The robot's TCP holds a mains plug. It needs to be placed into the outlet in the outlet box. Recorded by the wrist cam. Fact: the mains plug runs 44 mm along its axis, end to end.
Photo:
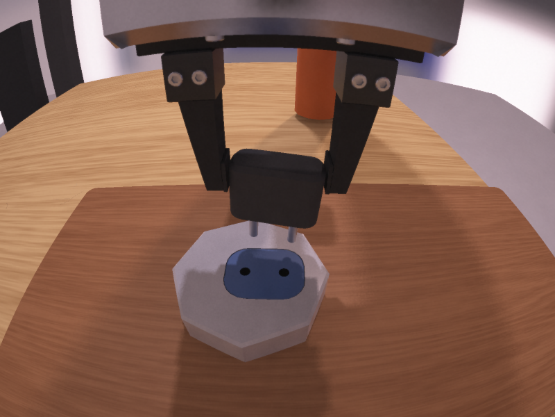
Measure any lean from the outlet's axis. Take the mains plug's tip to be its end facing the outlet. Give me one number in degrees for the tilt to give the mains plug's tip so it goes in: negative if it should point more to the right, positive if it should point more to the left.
-3°

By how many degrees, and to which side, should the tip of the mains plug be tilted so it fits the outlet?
3° to the right

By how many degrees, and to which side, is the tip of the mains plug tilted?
3° to the left

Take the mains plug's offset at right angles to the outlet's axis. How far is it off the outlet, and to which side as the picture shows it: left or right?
4 mm to the right

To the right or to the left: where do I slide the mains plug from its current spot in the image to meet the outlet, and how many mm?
To the left, 4 mm

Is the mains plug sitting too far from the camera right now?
Yes

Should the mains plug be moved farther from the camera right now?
No

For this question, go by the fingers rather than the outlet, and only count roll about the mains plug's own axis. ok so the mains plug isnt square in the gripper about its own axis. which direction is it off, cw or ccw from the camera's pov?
cw

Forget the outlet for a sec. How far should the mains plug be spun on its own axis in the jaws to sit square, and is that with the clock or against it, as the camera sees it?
8 degrees against the clock

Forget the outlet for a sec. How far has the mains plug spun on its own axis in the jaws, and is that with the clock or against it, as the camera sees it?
8 degrees with the clock

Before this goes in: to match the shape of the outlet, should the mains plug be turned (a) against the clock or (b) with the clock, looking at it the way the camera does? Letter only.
a

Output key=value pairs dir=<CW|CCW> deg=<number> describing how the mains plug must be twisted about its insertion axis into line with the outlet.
dir=CCW deg=8
